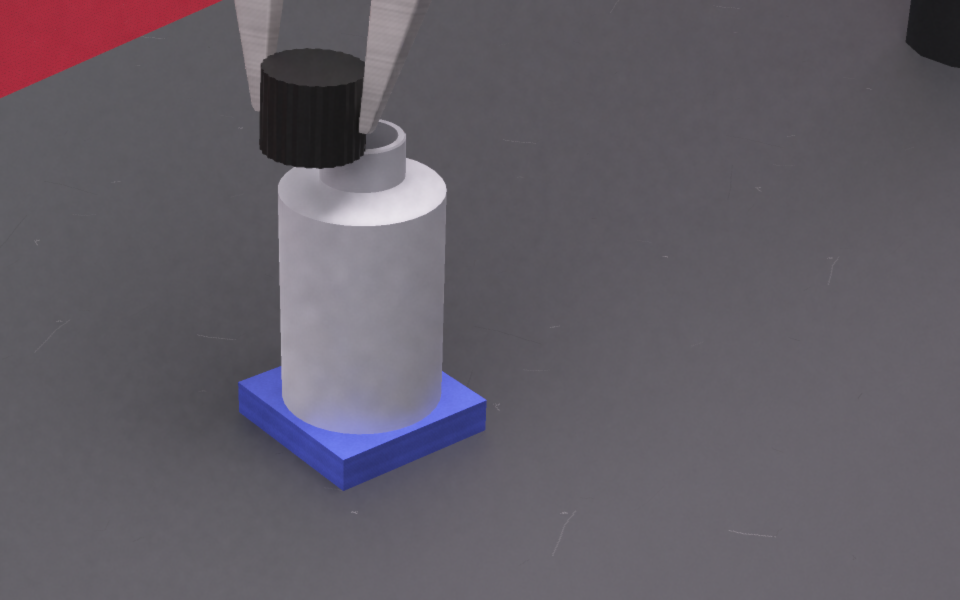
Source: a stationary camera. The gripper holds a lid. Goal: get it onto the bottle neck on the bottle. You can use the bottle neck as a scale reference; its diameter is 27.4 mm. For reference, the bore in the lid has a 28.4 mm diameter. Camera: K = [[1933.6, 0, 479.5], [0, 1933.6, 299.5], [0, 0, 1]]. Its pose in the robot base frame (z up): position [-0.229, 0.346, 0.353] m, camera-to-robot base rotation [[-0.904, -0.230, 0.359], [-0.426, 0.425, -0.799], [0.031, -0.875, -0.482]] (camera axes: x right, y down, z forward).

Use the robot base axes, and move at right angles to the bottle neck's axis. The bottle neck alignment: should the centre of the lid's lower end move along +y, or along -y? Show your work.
Move right ≈ 15.4 mm, along [-0.87, -0.48, 0.00]
Move farther from the camera ≈ 14.3 mm, along [0.48, -0.87, 0.00]
y: 15.4 × -0.48 + 14.3 × -0.87 = -19.8 mm
Final answer: -y
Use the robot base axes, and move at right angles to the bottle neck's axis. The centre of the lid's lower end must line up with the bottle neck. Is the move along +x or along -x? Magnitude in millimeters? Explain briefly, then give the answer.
Move right ≈ 15.4 mm, along [-0.87, -0.48, 0.00]
Move farther from the camera ≈ 14.3 mm, along [0.48, -0.87, 0.00]
x: 15.4 × -0.87 + 14.3 × 0.48 = -6.5 mm
Final answer: 6.5 mm -x
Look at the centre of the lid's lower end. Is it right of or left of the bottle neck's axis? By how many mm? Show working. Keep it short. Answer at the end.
Leading end at [312, 147], bottle neck at [362, 134]
Gap along the axis ≈ 2.0 mm
Pushed straight on, it lands at [312, 153]
Its miss has a component of 50.0 px left
Scale that way ≈ 3.24 px/mm
Offset = 50.0 / 3.24 = 15.4 mm
Final answer: 15.4 mm left
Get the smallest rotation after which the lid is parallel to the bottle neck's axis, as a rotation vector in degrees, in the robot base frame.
[-2, 1, 0]
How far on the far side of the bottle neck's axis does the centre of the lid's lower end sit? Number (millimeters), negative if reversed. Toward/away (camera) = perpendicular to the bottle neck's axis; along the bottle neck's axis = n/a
-14.3
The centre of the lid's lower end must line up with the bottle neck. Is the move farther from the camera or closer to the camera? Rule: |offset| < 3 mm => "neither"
farther
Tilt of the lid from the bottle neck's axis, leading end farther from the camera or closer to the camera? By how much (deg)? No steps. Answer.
1 degree closer
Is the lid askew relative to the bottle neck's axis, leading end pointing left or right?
left
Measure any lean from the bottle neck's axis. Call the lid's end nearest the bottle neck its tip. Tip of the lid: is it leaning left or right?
Left.
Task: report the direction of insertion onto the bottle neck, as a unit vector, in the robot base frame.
[0.00, 0.00, -1.00]
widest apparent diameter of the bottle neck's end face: 84 px
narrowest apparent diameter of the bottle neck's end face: 34 px
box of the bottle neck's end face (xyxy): [320, 117, 404, 151]
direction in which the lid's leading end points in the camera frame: [-0.07, 0.89, 0.46]
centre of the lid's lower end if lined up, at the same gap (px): [362, 128]
